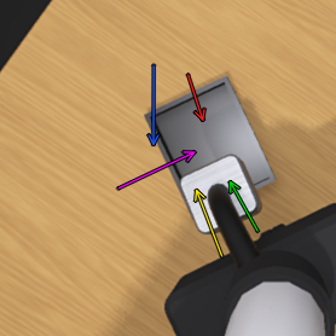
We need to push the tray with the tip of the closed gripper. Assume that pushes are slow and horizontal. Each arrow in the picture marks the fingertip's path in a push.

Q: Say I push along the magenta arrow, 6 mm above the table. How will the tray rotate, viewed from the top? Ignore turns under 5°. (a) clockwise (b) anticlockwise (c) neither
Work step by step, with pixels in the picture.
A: The push goes from (118, 188) to (194, 152).
In the picture, it goes mostly right.
The center of mass is at (211, 147).
The push's line passes through the center of mass.
Pushing right, through the center of mass, slides it with almost no turn.
Answer: c
